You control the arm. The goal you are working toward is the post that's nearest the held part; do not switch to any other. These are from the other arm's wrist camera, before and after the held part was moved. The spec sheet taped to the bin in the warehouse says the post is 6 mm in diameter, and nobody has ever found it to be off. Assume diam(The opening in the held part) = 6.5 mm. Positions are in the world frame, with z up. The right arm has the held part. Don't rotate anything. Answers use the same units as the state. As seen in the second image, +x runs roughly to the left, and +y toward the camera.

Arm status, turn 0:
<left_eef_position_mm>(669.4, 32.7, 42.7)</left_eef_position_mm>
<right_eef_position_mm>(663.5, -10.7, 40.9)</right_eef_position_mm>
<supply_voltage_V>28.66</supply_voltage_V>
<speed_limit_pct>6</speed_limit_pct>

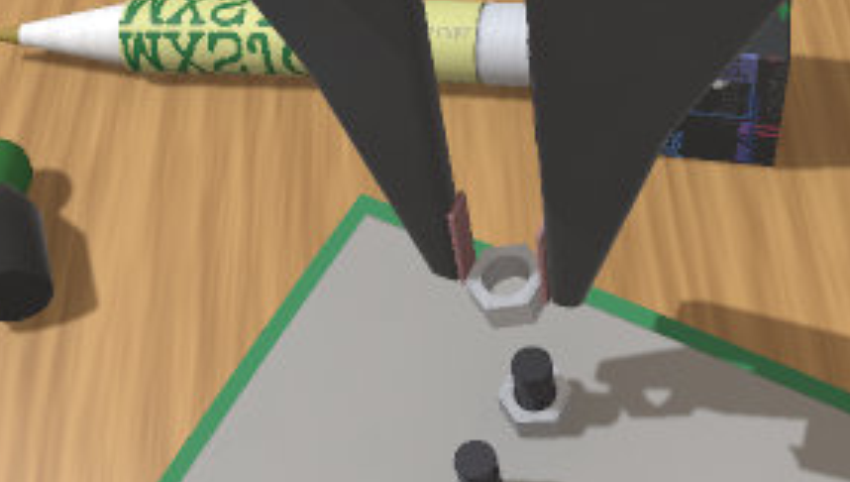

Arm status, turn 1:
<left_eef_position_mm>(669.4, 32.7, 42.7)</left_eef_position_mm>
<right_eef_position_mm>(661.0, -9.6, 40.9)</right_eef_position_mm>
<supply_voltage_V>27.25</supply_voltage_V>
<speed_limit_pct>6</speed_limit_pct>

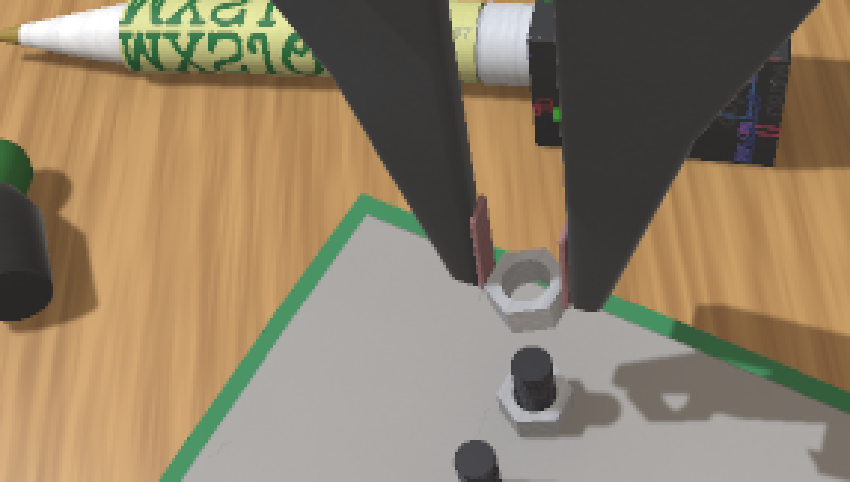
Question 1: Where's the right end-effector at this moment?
(661.0, -9.6, 40.9)

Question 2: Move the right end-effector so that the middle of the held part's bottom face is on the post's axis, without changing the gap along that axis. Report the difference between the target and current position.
(1.3, 2.8, 0.0)

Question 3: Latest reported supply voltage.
27.25 V
